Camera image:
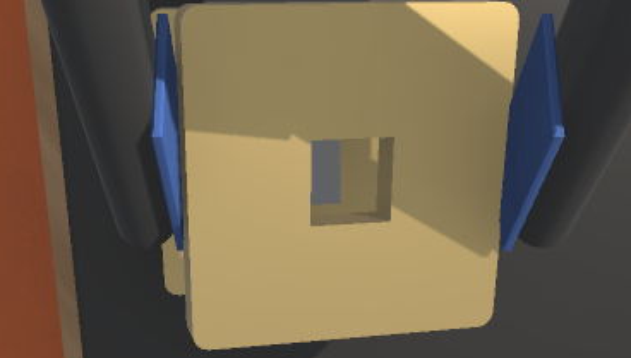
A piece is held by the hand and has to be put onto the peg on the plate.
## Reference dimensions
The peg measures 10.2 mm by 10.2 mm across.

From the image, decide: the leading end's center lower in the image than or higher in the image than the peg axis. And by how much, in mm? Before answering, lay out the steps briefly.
Leading end at (338, 173), peg at (305, 169)
Gap along the axis ≈ 10.7 mm
Pushed straight on, it lands at (327, 158)
Its miss has a component of 10.6 px up in the image
Scale that way ≈ 7.03 px/mm
Offset = 10.6 / 7.03 = 1.5 mm
Final answer: 1.5 mm higher
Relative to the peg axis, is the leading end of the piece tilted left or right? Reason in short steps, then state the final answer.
Leading end at (338, 173)
10 mm back along its center line: (361, 188)
If it were straight, that would be at (351, 188)
The difference has a component of 10.4 px right
At about 7.89 px/mm, that's 10.4 / 7.89 = 1.3 mm
Its rear end leans asin(1.3 / 10) = 7° that way, so its leading end points left
Final answer: left
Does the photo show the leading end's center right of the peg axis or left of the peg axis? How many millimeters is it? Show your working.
Leading end at (338, 173), peg at (305, 169)
Gap along the axis ≈ 10.7 mm
Pushed straight on, it lands at (327, 158)
Its miss has a component of 21.7 px right
Scale that way ≈ 6.89 px/mm
Offset = 21.7 / 6.89 = 3.1 mm
Final answer: 3.1 mm right
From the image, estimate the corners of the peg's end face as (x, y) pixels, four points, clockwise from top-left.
(269, 134), (340, 132), (340, 203), (270, 206)
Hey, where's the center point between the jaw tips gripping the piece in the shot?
(342, 199)
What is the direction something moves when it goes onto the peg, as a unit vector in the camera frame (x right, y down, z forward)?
[-0.11, -0.41, 0.91]
